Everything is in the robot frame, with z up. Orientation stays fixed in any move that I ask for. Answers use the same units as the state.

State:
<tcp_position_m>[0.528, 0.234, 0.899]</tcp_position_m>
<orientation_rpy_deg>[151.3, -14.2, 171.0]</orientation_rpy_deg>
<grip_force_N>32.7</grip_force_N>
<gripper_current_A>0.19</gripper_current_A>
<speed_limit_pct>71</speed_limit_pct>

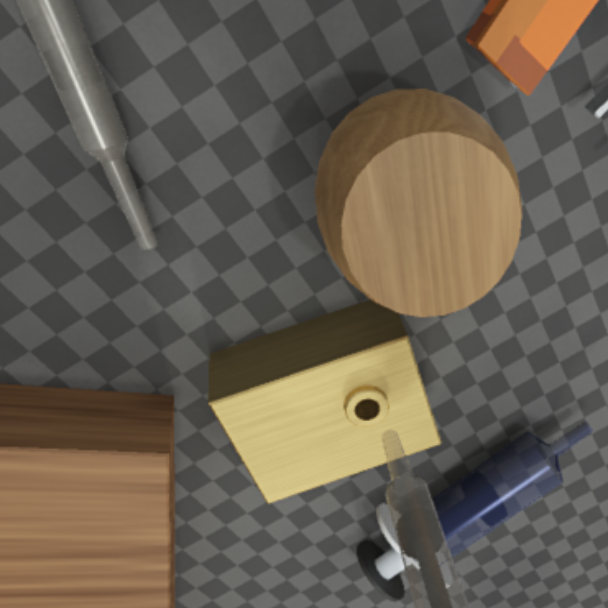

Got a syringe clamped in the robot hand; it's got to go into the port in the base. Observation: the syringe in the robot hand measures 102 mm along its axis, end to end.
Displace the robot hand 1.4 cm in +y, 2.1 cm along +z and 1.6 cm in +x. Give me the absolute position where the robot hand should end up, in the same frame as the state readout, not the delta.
[0.544, 0.248, 0.920]

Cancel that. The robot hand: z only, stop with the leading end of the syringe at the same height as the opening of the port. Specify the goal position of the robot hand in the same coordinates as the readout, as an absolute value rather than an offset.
[0.528, 0.234, 0.886]

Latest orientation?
[151.3, -14.2, 171.0]
